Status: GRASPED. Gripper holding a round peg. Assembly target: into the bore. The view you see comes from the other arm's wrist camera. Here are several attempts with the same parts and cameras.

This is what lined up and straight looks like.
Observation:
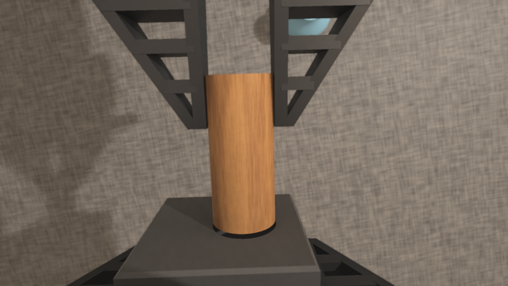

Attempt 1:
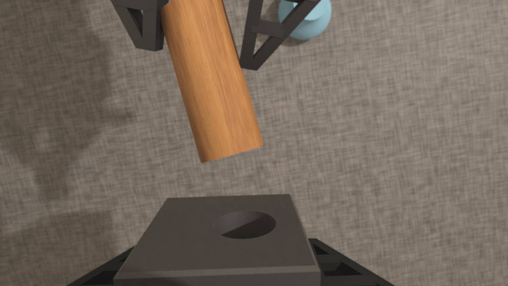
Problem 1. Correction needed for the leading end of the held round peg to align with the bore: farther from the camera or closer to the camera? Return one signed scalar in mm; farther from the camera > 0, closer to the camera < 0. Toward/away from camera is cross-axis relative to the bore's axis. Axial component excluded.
0
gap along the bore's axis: 20 mm

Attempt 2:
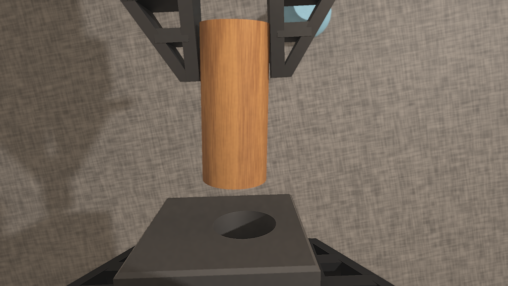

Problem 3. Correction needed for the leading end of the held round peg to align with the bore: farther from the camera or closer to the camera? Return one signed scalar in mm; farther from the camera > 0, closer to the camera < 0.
0
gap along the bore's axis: 13 mm

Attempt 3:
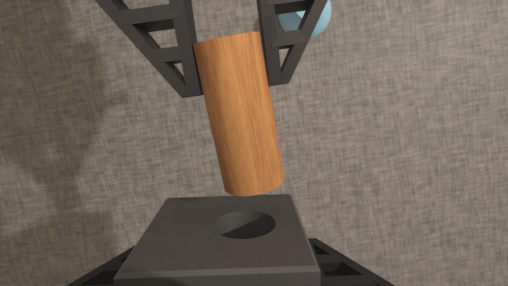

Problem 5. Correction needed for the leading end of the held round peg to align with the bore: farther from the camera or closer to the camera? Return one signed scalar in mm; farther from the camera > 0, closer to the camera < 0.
-4
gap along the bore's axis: 11 mm

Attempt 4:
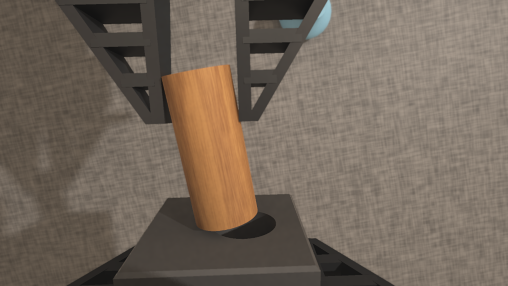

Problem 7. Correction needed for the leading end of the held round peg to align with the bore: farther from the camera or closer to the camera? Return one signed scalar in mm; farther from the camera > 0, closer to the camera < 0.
0
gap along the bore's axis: 3 mm

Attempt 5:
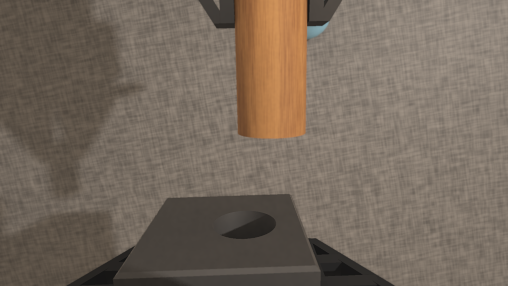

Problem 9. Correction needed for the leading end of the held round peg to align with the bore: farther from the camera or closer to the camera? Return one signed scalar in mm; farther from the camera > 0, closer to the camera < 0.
+3
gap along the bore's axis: 26 mm

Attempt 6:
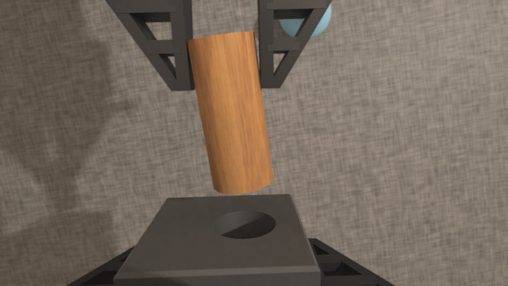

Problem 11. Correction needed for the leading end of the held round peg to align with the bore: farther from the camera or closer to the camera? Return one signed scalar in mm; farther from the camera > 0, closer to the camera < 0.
-4
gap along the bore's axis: 11 mm
